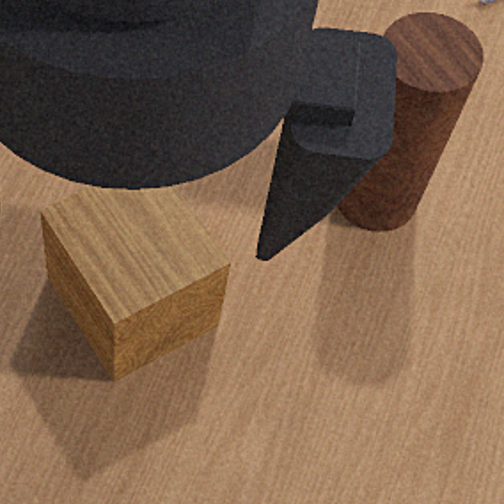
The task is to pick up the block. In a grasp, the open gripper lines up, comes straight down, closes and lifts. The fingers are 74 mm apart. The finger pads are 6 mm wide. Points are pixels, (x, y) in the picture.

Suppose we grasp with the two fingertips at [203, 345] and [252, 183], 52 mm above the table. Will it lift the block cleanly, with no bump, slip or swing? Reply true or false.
false
